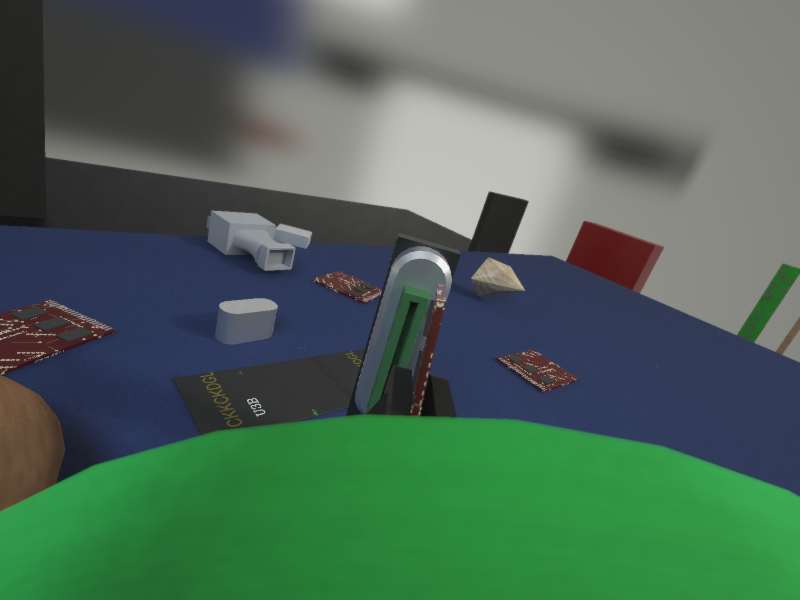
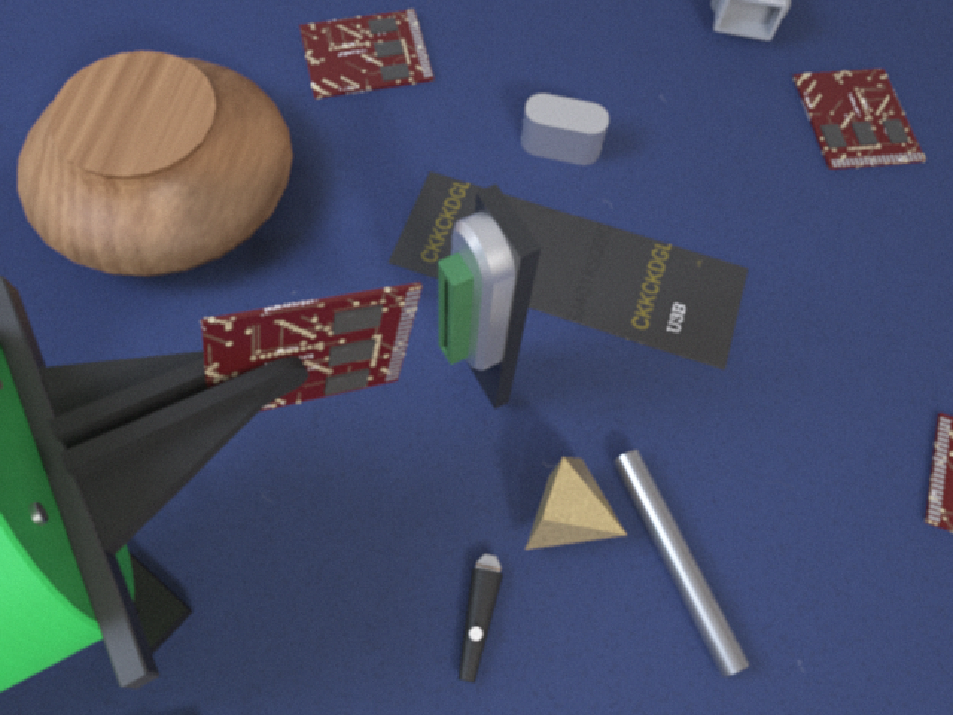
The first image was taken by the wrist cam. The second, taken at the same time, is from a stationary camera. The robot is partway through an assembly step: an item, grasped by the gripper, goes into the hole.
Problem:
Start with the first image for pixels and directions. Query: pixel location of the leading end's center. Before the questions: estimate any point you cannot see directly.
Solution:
(424, 354)

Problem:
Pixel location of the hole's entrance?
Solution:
(395, 361)

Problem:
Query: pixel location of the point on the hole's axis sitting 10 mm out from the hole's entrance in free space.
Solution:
(394, 377)

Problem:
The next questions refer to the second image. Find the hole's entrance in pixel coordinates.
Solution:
(444, 318)

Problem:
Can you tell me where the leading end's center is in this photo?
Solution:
(408, 335)

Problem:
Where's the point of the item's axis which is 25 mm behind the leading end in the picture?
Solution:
(316, 353)

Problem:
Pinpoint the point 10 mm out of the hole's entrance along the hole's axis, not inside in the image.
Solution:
(413, 332)

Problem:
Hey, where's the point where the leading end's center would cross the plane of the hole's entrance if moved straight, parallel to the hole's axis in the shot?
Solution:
(455, 313)

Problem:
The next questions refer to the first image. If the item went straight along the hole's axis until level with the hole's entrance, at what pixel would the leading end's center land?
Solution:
(423, 333)

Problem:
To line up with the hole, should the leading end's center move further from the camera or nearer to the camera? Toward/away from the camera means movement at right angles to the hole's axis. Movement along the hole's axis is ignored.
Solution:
further

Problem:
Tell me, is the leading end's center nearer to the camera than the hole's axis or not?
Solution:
yes

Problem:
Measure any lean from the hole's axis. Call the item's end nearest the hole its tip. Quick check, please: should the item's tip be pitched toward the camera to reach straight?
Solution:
Yes

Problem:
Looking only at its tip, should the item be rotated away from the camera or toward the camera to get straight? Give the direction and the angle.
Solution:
Toward the camera, 15°

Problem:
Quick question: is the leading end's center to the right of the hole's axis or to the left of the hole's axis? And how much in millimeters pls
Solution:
9.1 mm right

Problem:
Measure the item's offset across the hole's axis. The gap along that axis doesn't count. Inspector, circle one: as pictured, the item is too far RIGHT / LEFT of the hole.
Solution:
Right

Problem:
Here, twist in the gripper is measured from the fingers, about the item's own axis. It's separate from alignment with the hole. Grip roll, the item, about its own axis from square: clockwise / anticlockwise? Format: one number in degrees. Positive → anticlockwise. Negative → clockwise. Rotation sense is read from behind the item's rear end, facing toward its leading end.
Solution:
4

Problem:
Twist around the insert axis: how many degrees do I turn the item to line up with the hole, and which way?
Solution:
5°, clockwise

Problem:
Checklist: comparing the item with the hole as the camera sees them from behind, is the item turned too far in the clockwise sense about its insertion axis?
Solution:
No

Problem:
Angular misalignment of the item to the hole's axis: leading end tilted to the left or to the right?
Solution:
right
